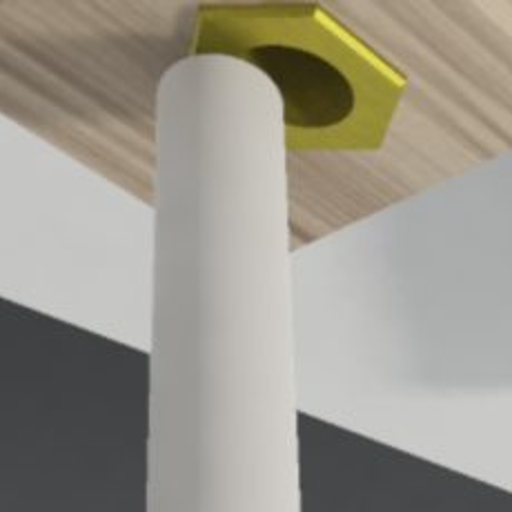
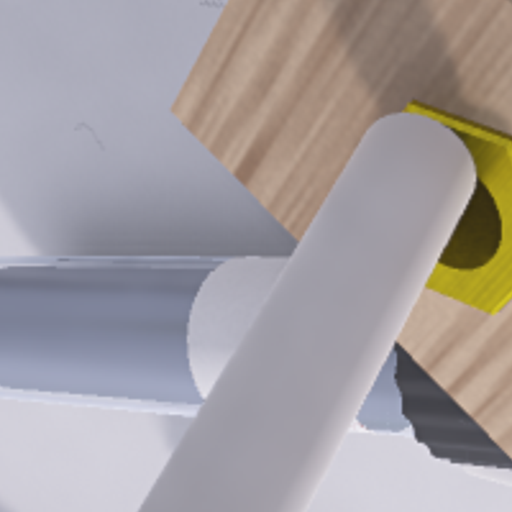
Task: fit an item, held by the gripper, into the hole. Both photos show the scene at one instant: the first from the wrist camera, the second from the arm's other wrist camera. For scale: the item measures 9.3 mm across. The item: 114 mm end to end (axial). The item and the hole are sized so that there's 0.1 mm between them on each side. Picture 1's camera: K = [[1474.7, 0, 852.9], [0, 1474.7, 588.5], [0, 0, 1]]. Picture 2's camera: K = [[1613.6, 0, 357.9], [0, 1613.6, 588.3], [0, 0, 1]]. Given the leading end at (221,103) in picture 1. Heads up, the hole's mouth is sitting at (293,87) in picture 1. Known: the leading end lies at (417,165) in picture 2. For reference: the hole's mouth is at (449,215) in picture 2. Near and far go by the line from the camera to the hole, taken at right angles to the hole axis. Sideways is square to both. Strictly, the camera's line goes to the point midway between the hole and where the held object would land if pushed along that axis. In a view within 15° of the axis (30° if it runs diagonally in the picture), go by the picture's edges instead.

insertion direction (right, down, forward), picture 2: [0.56, -0.59, 0.58]
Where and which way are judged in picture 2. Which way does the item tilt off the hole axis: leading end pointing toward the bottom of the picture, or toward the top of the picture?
up
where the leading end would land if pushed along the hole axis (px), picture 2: (434,152)
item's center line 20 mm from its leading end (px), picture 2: (319,340)
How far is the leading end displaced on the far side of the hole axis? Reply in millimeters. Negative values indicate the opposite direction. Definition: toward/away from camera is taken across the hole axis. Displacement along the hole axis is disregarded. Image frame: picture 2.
-2.7
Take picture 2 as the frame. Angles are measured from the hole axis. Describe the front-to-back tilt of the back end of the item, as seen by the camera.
Leaning toward the camera
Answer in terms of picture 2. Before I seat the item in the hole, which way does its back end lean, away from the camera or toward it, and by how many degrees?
Toward the camera, by 3 degrees.
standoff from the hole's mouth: 2.4 mm
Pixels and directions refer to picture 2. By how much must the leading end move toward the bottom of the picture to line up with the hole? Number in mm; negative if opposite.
4.5
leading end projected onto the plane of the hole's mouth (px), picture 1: (225,80)
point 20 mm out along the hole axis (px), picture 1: (254,292)
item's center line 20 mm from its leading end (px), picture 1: (222,282)
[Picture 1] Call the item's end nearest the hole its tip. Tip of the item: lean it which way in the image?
Right
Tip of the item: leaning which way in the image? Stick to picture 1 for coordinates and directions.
Left
